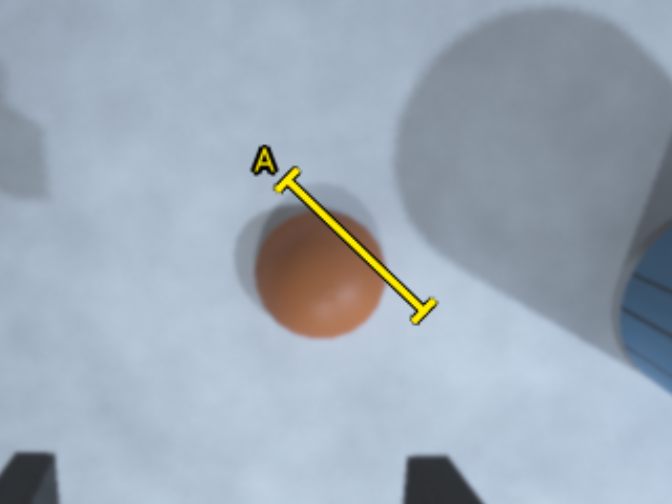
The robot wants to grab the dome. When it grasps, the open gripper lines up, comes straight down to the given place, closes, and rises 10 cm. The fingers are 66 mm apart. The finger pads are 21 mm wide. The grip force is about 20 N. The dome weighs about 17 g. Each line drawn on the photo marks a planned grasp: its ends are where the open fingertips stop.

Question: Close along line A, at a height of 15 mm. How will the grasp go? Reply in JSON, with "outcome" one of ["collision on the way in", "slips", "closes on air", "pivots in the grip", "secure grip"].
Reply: {"outcome": "slips"}
